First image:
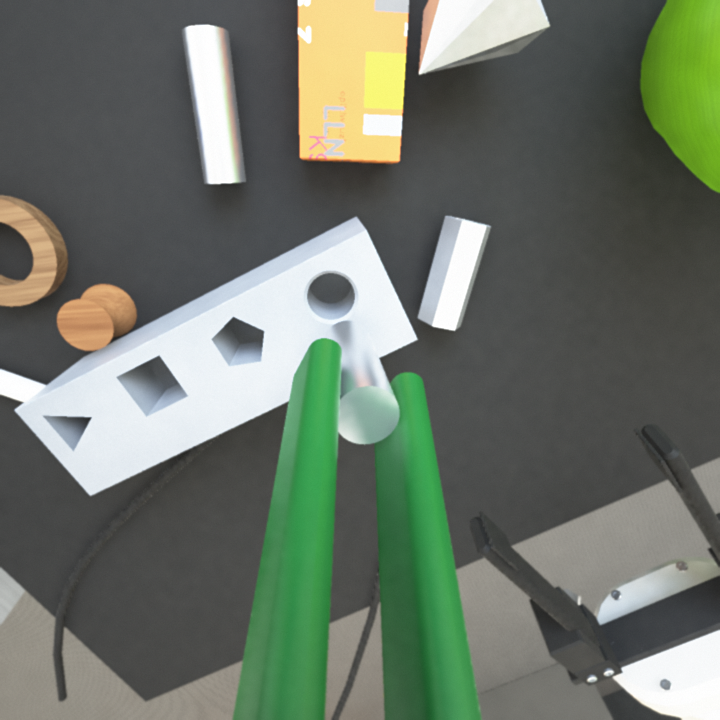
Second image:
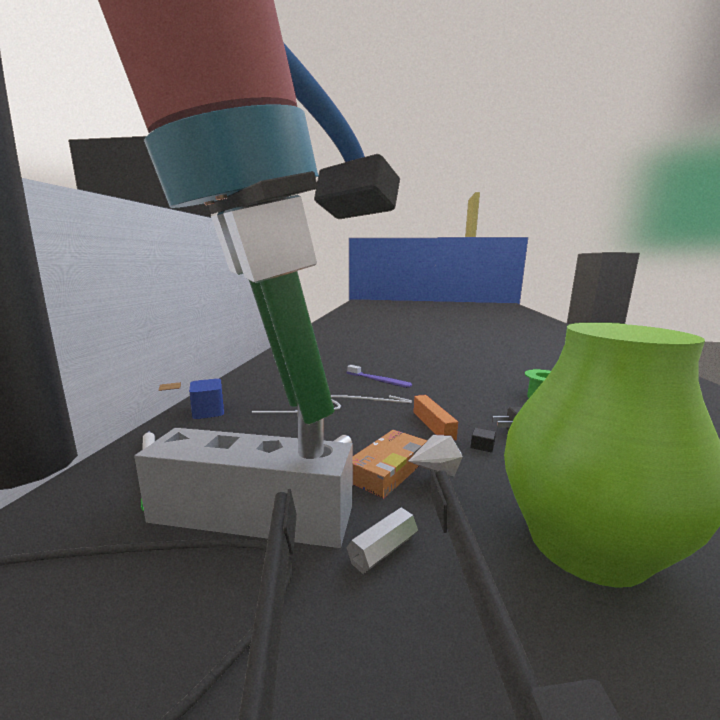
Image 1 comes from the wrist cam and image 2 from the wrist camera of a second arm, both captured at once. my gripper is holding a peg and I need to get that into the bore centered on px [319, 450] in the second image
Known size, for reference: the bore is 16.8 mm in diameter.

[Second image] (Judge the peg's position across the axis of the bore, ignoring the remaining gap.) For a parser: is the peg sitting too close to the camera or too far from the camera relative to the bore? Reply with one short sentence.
It is too close to the camera.
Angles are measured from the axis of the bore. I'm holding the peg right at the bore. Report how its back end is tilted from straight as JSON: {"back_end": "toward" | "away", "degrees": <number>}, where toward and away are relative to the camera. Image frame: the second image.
{"back_end": "toward", "degrees": 3.0}
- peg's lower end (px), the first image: [346, 342]
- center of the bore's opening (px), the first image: [331, 297]
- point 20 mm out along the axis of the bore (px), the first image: [332, 313]
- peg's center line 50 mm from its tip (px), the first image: [366, 413]
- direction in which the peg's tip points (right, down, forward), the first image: [-0.12, -0.39, 0.91]
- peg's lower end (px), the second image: [310, 452]
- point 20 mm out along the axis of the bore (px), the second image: [318, 424]
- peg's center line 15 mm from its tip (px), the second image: [310, 431]
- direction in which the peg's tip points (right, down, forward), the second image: [-0.04, 0.95, 0.31]
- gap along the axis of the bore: 7 mm
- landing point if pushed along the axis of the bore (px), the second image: [311, 461]
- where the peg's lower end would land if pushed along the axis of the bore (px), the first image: [346, 336]
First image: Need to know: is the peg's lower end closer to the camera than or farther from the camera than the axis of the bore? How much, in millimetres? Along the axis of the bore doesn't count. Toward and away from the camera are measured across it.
farther, 15 mm
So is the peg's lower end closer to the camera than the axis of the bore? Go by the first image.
no
